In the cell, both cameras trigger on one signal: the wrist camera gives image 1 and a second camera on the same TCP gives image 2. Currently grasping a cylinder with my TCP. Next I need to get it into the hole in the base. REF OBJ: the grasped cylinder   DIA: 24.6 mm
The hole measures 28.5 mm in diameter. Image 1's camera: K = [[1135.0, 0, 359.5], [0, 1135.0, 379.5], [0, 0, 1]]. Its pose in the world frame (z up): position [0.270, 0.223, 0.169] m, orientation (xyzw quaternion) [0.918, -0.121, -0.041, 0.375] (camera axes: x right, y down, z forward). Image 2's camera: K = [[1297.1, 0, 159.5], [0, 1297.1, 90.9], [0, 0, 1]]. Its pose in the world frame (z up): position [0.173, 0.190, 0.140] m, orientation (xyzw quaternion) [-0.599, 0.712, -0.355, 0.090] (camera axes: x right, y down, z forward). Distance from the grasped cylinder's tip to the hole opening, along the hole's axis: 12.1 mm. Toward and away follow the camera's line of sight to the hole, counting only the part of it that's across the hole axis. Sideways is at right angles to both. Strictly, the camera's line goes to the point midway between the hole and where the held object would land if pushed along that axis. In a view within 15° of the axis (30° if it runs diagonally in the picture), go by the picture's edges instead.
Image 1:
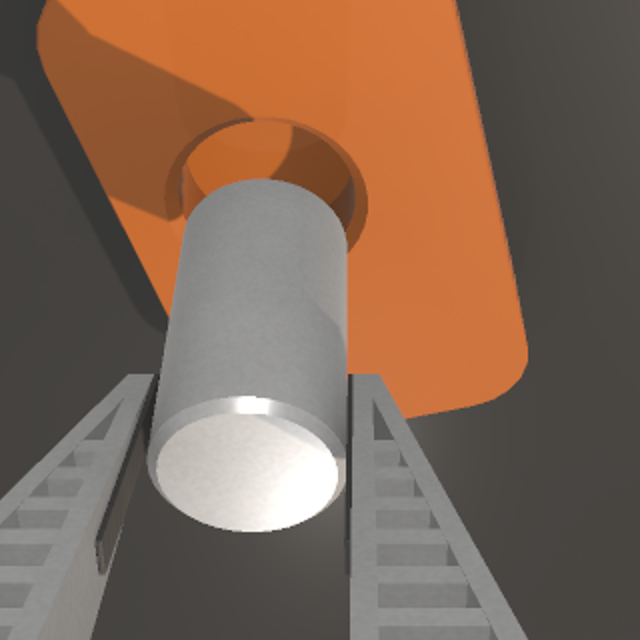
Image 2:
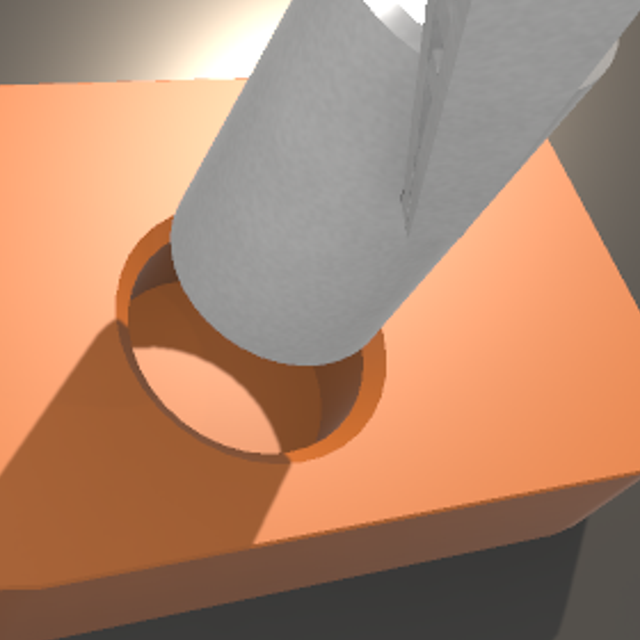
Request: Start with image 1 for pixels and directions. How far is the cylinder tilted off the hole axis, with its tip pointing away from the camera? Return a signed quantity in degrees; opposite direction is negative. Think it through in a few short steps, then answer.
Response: Tip at (265, 242)
30 mm back along its center line: (254, 380)
If it were straight, that would be at (255, 381)
The difference has a component of 0.7 px nearer to the camera
At about 5.39 px/mm, that's 0.7 / 5.39 = 0.1 mm
Its back end leans asin(0.1 / 30) = 0° that way
Answer: 0

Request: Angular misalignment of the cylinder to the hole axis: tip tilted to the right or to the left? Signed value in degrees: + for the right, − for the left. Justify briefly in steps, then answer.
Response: Tip at (265, 242)
30 mm back along its center line: (254, 380)
If it were straight, that would be at (255, 381)
The difference has a component of 0.9 px to the left
At about 7.59 px/mm, that's 0.9 / 7.59 = 0.1 mm
Its back end leans asin(0.1 / 30) = 0° that way
Answer: 0

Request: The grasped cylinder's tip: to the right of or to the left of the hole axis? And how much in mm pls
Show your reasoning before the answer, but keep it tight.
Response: Tip at (265, 242), hole at (266, 205)
Gap along the axis ≈ 12.1 mm
Pushed straight in, it lands at (269, 195)
Its miss has a component of 1.5 px to the right
Scale that way ≈ 6.3 px/mm
Offset = 1.5 / 6.3 = 0.2 mm
Answer: Right, 0.2 mm

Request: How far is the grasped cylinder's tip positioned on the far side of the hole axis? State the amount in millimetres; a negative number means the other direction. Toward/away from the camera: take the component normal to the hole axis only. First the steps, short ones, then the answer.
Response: Image 1: tip at (265, 242), hole at (266, 205)
Image 2: tip at (277, 265), hole at (254, 326)
Let g be the gap along the axis, d the offset away from image 1's camera, and s the offset to the right in image 1
s ≈ 0.2 mm
In image 1 it looks 5.5 mm out along the axis: 0.58 g + 0.81 d = 5.5
In image 2 it looks -1.8 mm across the axis (right is positive): 0.88 d - 0.47 s = -1.8
Solving: g = 12.2 mm, d = -1.9 mm
Answer: -1.9
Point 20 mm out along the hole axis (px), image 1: (260, 285)
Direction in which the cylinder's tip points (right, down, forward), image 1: [-0.01, -0.70, 0.72]
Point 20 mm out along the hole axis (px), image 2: (323, 231)
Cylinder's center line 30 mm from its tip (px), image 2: (398, 92)
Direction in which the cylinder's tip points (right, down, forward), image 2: [-0.29, 0.61, 0.73]
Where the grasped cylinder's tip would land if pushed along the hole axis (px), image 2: (238, 320)
